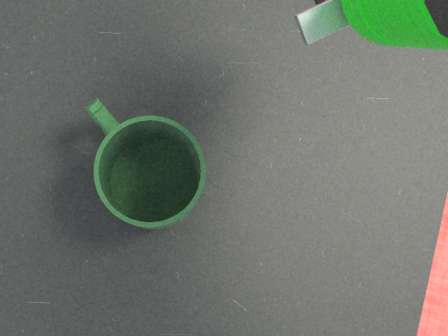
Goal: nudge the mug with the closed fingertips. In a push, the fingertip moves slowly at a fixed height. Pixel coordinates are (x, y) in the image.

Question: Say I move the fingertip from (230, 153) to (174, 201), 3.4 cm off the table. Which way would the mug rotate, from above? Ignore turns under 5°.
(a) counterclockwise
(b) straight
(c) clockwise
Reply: c
